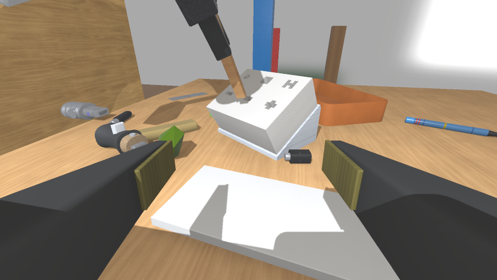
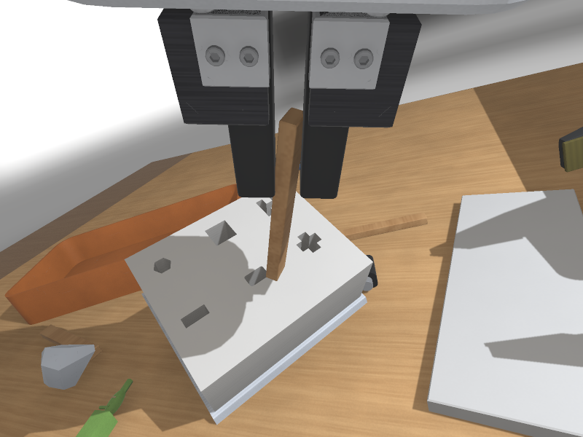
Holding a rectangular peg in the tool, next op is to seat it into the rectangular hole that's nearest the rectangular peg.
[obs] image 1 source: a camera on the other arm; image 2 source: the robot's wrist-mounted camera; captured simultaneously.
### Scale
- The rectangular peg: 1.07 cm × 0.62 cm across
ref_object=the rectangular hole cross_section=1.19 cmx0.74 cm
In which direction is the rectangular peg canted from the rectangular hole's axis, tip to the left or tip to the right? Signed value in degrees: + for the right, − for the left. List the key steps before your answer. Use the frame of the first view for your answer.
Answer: Tip at [241, 96]
30 mm back along its center line: [233, 74]
If it were straight, that would be at [230, 74]
The difference has a component of 1.9 px to the right
At about 0.97 px/mm, that's 1.9 / 0.97 = 2.0 mm
Its rear end leans asin(2.0 / 30) = 4° that way, so its tip points to the left
Final answer: -4

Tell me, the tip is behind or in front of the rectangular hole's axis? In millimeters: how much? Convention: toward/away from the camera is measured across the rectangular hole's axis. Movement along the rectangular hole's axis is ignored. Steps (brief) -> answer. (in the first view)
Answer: The first view: tip at [241, 96], rectangular hole at [247, 98]
The second view: tip at [275, 271], rectangular hole at [256, 276]
Let g be the gap along the axis, d the offset away from the first view's camera, and s the offset to the right in the first view
s ≈ -5.6 mm
In the first view it looks 4.9 mm out along the axis: 0.84 g + 0.54 d + 0.01 s = 4.9
In the second view it looks 9.5 mm across the axis (right is positive): -1.0 d + 0.04 s = 9.5
Solving: g = 12.2 mm, d = -9.7 mm
Final answer: In front, 9.7 mm

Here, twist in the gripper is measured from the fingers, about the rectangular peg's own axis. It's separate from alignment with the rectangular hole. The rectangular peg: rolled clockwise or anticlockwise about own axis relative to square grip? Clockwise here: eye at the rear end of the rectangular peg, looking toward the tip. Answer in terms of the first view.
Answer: Clockwise

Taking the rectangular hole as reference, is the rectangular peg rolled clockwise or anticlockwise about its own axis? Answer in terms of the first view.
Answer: Anticlockwise
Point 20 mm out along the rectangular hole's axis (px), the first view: [241, 84]
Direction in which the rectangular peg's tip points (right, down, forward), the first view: [0.27, 0.60, 0.75]
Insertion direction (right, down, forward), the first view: [0.36, 0.64, 0.68]
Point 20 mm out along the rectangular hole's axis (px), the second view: [254, 255]
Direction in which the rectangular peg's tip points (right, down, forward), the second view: [-0.10, 0.69, 0.72]
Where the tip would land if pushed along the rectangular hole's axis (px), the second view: [275, 283]
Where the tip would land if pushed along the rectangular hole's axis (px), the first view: [245, 104]
